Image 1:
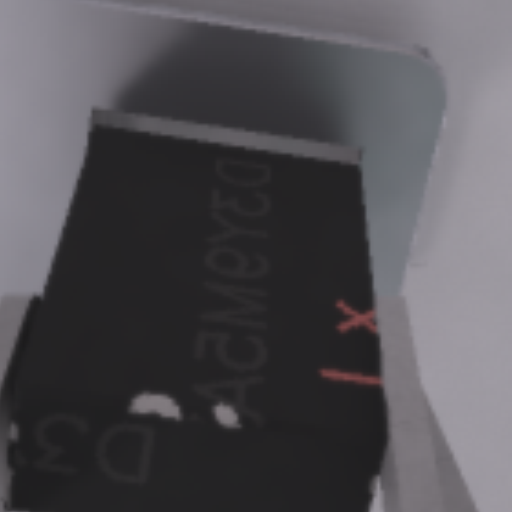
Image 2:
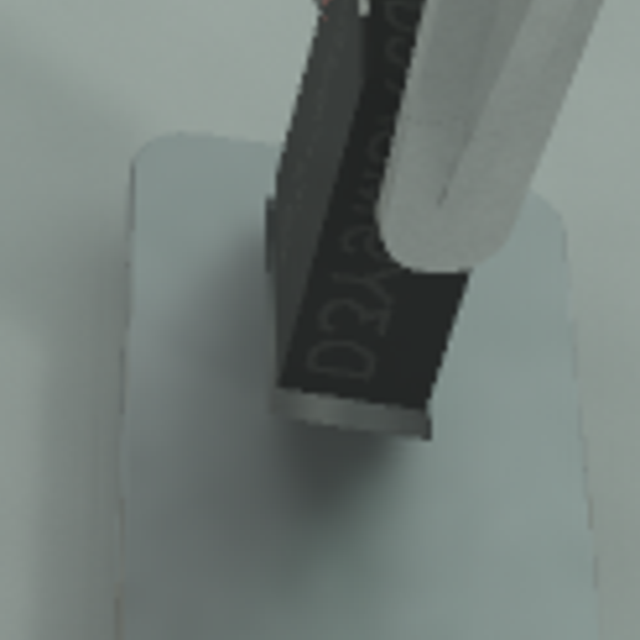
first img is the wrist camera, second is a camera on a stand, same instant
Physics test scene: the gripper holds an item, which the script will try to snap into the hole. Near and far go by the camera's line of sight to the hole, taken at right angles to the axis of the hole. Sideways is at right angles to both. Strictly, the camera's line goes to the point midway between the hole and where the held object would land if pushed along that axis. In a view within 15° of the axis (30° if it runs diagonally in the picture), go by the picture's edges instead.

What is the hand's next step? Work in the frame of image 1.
It's lined up and straight, so push it straight in.

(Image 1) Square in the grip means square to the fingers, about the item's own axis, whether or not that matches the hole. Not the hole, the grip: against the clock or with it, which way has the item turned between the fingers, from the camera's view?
with

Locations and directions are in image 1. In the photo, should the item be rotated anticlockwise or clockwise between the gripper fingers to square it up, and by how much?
It should be rotated 10° anticlockwise between the fingers.
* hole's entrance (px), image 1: x=218, y=183
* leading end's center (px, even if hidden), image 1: x=219, y=192
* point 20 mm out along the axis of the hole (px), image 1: x=207, y=302
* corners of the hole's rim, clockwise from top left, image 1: x=91, y=107, x=363, y=148, x=339, y=255, x=78, y=217
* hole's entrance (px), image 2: x=346, y=314
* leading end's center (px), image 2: x=347, y=295
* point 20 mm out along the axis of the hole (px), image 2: x=391, y=160
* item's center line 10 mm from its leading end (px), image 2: x=369, y=219
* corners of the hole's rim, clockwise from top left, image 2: x=266, y=195, x=420, y=218, x=431, y=441, x=267, y=414
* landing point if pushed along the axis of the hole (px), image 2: x=342, y=312
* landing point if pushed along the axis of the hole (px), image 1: x=220, y=181

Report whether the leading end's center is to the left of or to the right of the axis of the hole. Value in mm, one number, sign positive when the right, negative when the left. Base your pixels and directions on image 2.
-0.4

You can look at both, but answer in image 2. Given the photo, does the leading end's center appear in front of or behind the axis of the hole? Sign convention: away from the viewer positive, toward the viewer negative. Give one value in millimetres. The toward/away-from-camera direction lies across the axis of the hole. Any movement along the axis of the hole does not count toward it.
0.1
